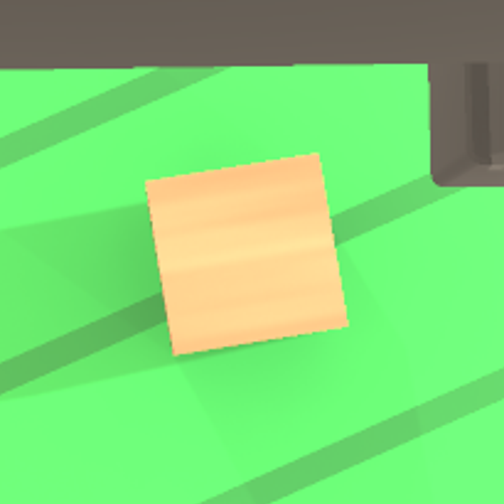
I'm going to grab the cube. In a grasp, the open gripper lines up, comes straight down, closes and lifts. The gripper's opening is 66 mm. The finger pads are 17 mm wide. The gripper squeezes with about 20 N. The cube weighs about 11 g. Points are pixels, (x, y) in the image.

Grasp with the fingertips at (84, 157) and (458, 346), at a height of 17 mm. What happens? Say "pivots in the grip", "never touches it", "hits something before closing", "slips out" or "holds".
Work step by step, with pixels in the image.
Way in: clear.
The fingers overlap it by 10 mm from their tips.
Width at the pads: 36 mm
Once gripped, the pads press on it head-on.
Weight: about 11 g
Center of mass: (241, 260), 2 mm horizontally from the middle of where it's gripped
The pads can hold that.
Answer: holds
